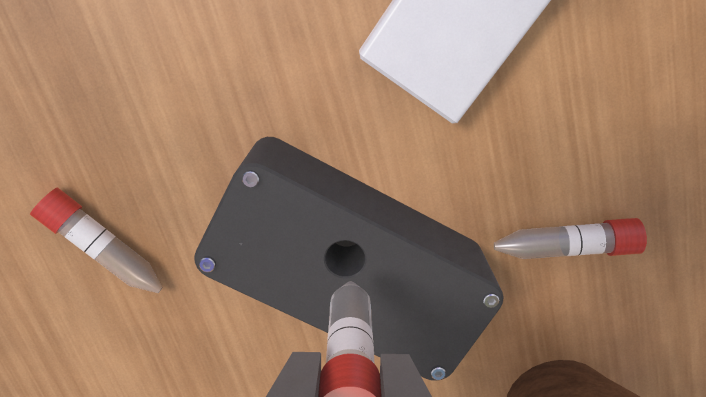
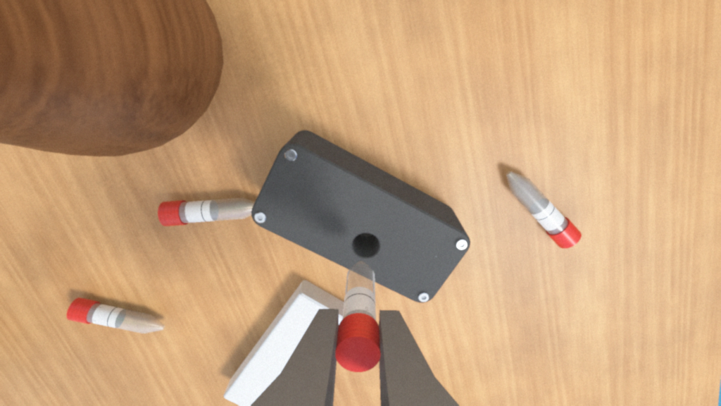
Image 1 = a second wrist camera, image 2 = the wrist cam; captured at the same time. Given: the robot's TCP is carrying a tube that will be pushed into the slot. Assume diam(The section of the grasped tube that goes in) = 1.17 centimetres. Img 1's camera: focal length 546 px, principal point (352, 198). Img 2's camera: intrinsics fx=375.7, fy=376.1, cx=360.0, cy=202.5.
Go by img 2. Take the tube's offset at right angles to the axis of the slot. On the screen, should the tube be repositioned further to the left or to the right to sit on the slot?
It should be repositioned further to the right.
